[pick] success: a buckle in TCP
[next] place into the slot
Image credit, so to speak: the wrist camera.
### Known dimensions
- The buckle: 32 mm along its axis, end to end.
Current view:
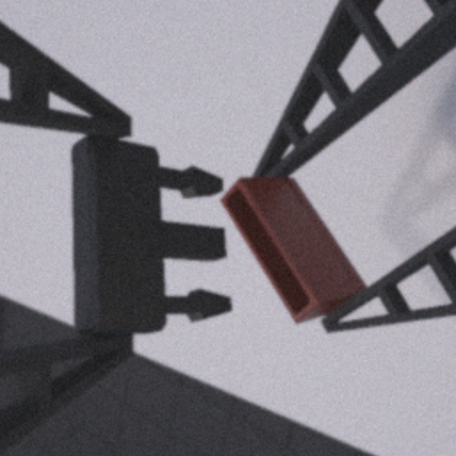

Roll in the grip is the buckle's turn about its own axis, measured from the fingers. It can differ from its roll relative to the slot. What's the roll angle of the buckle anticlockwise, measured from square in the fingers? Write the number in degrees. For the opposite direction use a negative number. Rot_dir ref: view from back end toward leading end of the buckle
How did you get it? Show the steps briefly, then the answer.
Across its leading end, its midline runs from (215,180) to (224,313)
Square in the fingers, that would run from (224,177) to (215,313)
So it's rolled about 12° anticlockwise
Final answer: 12

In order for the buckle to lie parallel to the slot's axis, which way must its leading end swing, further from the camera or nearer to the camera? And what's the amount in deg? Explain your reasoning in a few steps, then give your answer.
If it were straight, the buckle would be seen about 44° from end-on
It's seen about 52° from end-on
Its back end leans 52 - 44 = 8° further from the camera, so its leading end points nearer to the camera
Final answer: Further, 8°

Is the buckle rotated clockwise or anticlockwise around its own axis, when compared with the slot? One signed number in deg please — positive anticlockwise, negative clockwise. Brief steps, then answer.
Across its leading end, its midline runs from (215,180) to (224,313)
Matched to the slot, that would run from (199,193) to (243,302)
So it's rolled about 25° clockwise
Final answer: -25

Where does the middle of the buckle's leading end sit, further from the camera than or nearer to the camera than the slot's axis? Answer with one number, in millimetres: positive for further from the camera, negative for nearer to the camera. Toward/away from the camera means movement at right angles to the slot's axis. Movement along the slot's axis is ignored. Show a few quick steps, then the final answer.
Leading end at (220,245), slot at (266,249)
Gap along the axis ≈ 13.6 mm
Pushed straight in, it lands at (260,240)
Its miss has a component of 4.7 px further from the camera
Scale that way ≈ 3.25 px/mm
Offset = 4.7 / 3.25 = 1.4 mm
Final answer: 1.4
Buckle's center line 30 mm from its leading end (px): (90,232)
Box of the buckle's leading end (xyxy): [208, 176, 232, 314]
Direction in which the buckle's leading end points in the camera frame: [0.67, 0.09, 0.73]
